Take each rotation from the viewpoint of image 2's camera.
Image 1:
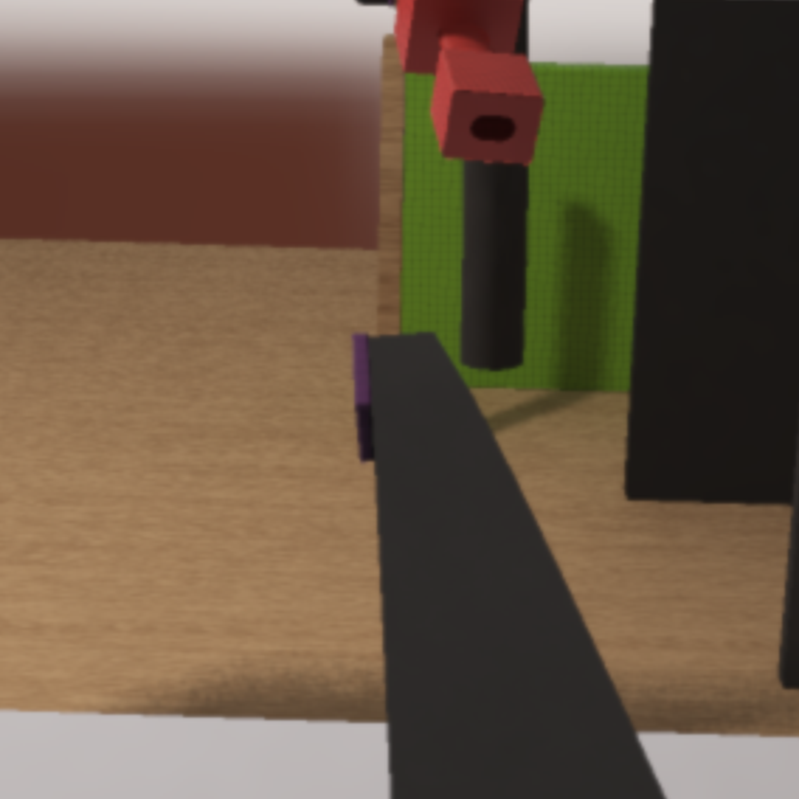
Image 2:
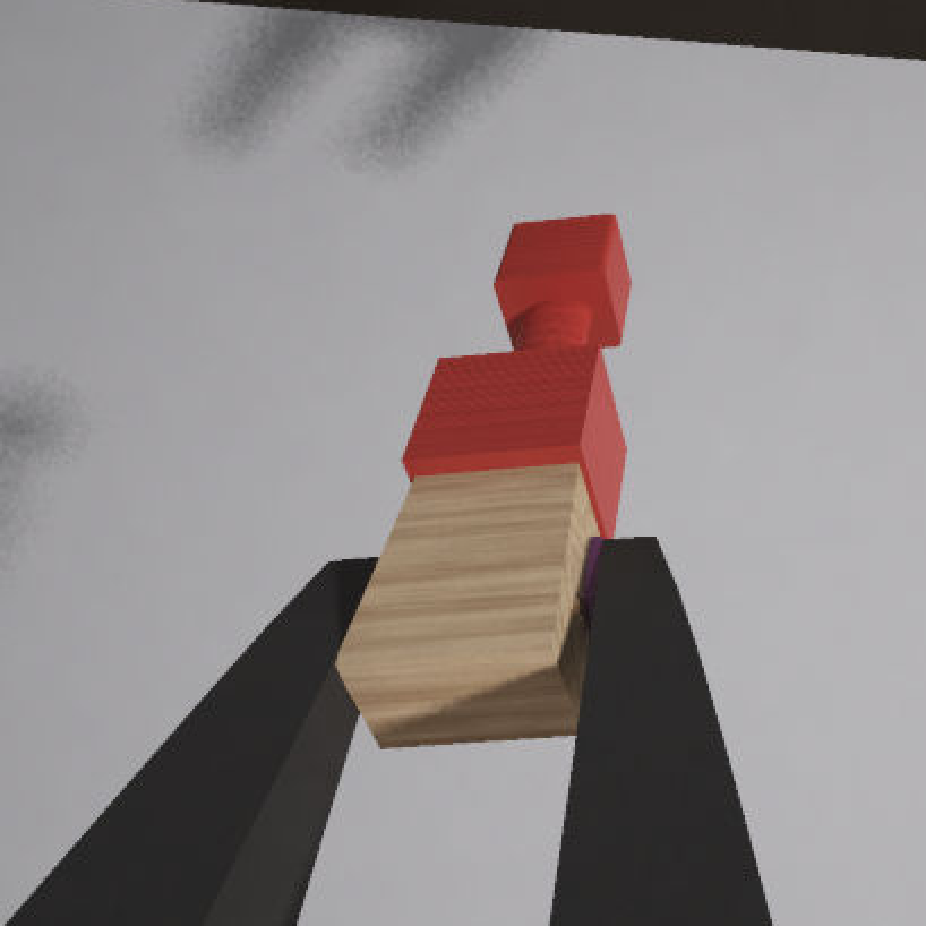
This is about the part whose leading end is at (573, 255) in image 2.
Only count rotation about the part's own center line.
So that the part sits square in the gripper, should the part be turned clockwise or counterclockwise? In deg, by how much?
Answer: clockwise, 5 degrees
